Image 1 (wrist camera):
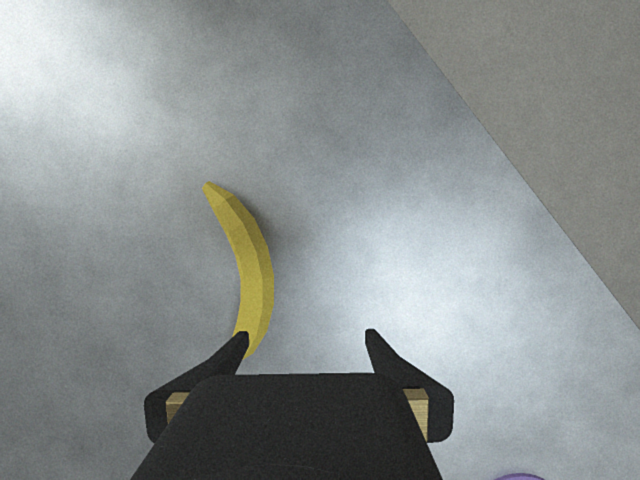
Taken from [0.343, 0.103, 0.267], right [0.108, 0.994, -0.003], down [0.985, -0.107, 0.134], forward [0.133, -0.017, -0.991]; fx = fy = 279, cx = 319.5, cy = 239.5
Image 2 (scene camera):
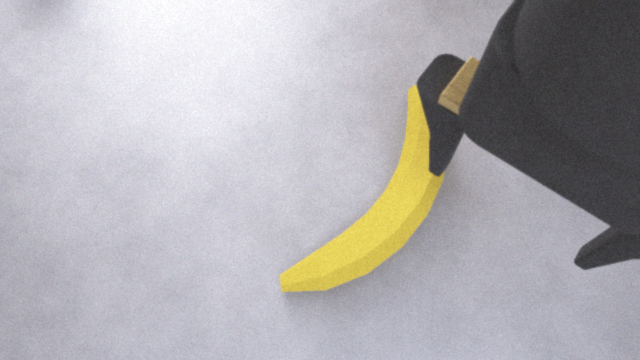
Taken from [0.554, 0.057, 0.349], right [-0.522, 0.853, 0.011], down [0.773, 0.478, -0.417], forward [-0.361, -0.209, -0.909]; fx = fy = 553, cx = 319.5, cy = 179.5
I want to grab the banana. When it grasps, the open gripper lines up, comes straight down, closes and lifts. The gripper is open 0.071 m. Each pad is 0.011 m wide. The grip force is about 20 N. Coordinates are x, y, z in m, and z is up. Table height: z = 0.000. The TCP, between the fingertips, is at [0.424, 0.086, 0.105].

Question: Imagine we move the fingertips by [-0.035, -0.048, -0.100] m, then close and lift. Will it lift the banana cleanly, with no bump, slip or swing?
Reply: Yes.
